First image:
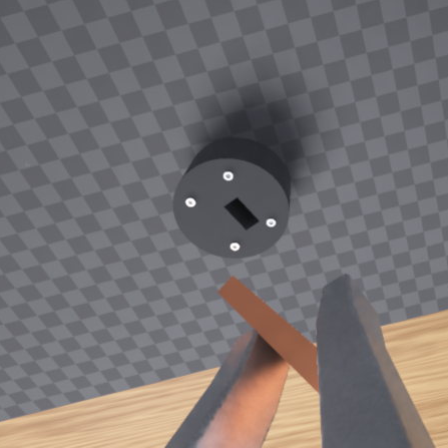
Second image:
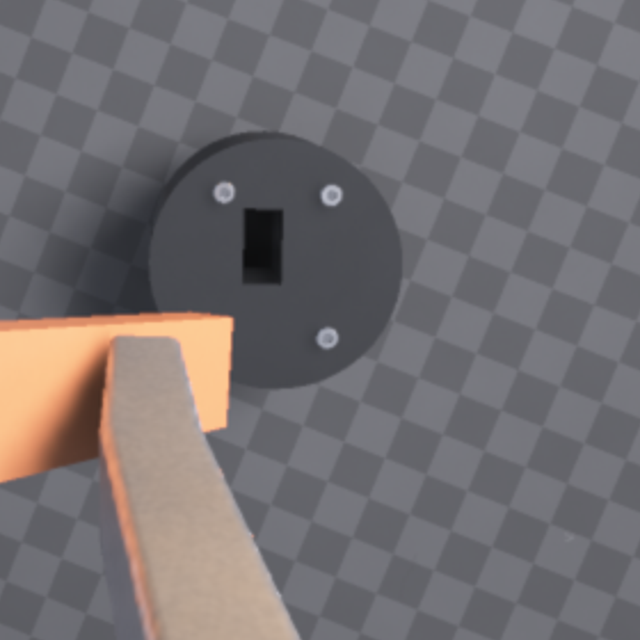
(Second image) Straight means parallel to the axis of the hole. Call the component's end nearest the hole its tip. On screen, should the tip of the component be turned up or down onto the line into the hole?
up

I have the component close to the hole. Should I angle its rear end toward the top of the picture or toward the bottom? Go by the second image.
Bottom

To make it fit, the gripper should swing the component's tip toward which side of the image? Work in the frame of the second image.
Left

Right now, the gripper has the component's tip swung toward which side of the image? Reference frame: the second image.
Right

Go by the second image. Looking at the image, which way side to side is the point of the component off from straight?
Right

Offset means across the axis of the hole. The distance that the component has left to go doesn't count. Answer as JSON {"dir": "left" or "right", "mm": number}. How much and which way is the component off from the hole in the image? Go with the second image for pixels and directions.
{"dir": "left", "mm": 15}

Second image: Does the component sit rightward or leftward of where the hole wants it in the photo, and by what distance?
Leftward, 15 mm

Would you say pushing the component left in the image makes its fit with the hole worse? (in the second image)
Yes

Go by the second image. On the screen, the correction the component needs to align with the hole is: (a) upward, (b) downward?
(a) upward

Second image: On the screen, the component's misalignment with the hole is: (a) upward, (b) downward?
(b) downward
